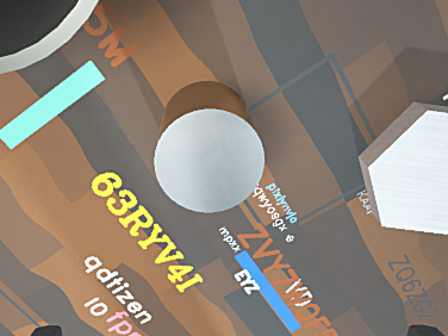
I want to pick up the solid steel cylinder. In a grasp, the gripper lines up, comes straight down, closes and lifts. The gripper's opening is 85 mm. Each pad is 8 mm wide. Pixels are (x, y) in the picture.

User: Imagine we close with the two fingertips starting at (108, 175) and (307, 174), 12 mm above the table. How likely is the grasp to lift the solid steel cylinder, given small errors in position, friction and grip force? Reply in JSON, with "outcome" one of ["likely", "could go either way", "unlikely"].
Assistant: {"outcome": "could go either way"}
